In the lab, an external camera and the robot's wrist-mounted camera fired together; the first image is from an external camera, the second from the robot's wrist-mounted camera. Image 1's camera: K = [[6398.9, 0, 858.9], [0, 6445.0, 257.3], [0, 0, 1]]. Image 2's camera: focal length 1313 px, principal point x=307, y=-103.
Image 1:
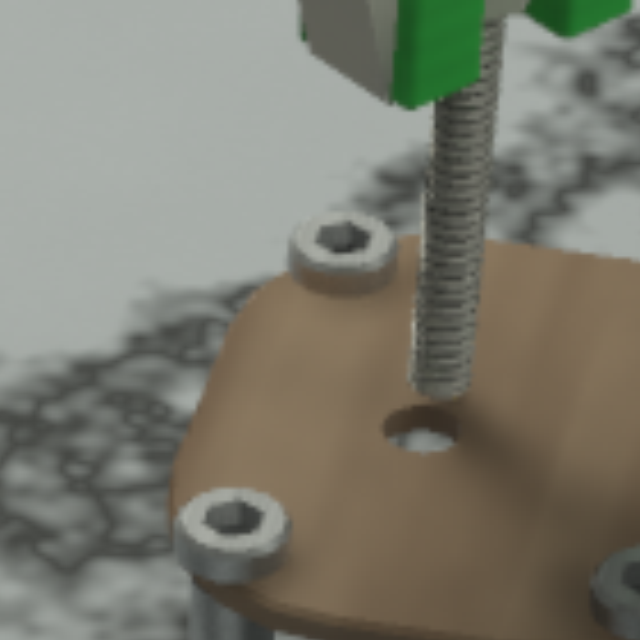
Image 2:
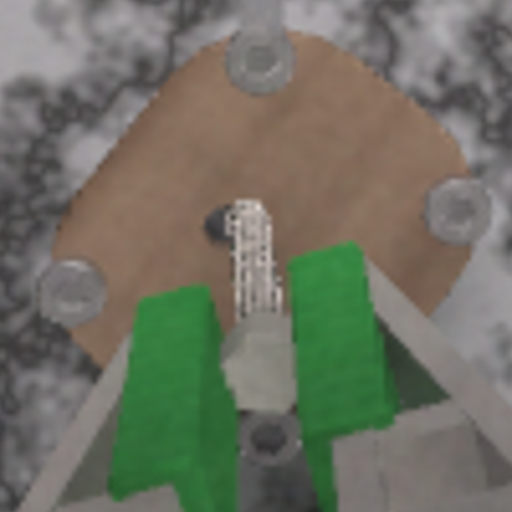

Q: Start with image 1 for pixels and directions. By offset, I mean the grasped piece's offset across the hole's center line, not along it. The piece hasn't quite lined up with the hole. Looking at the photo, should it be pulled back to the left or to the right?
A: It should be pulled back to the left.
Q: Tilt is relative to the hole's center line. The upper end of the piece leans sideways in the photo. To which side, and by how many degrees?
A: Right, 3°
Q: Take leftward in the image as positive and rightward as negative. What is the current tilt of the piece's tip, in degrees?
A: 3°
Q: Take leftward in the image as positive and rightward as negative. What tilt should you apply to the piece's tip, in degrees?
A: -3°
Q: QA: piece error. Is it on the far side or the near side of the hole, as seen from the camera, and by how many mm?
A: Far side, 2.7 mm
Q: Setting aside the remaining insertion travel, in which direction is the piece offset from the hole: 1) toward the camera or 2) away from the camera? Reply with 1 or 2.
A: 2
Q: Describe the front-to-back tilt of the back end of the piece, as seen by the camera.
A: Leaning away from the camera
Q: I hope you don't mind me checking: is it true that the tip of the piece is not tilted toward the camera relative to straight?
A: No
